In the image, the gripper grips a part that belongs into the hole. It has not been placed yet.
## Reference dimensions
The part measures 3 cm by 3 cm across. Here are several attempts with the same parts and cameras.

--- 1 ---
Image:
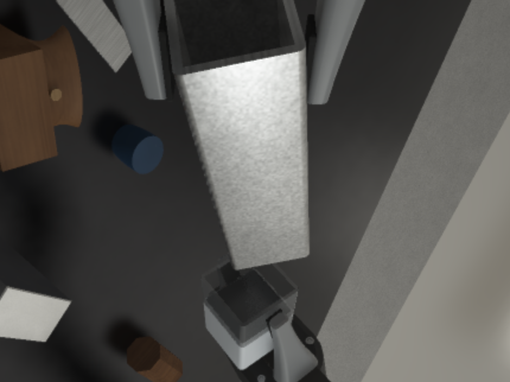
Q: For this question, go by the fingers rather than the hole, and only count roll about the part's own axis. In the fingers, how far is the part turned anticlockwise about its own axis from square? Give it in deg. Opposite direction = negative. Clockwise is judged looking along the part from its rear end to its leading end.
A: 9

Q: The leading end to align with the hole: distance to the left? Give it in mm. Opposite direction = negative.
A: 5.1

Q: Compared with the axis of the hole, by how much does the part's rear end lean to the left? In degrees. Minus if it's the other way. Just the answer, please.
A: 7

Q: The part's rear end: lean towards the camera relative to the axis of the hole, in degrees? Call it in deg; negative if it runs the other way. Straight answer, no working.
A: 7

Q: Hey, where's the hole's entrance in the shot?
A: (249, 283)

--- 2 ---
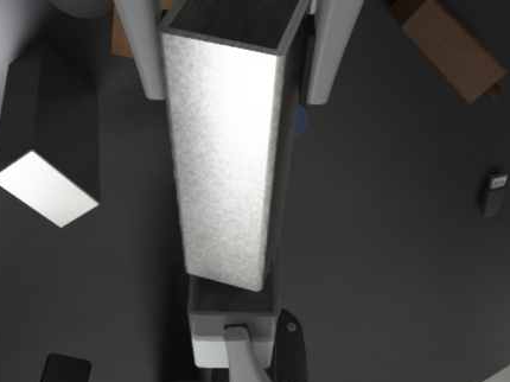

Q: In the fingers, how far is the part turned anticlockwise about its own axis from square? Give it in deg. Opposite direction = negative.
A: -16

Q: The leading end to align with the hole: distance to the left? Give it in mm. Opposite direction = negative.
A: -0.2

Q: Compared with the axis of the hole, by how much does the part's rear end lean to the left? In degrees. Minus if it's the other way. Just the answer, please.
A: 0

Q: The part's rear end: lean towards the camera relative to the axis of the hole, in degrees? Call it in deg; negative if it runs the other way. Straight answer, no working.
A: -2

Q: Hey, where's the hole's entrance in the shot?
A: (234, 277)
